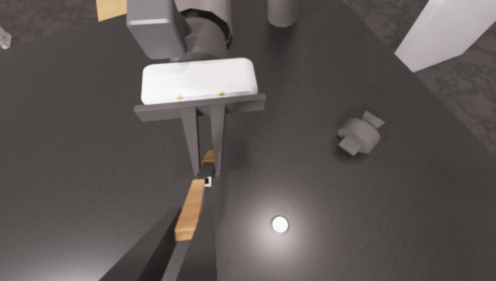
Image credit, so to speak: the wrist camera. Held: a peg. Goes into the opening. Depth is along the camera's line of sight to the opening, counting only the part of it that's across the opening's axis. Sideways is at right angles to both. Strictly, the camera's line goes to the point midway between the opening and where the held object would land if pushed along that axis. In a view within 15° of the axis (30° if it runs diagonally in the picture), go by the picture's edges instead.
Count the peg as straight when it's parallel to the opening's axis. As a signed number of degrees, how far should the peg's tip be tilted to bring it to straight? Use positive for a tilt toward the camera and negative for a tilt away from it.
+11°
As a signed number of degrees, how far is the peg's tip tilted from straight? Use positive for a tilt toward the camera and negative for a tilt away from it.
-11°
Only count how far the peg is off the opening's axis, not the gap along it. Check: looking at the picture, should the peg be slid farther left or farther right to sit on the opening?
Farther right
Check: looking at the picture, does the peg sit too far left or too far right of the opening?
Too far left
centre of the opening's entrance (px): [203, 181]
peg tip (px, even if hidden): [199, 182]
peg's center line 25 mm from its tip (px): [196, 193]
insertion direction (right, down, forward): [-0.02, -0.21, 0.98]
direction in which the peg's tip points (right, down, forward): [-0.16, -0.06, 0.99]
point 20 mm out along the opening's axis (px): [197, 194]
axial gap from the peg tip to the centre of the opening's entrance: 3.3 mm
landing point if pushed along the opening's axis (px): [200, 180]
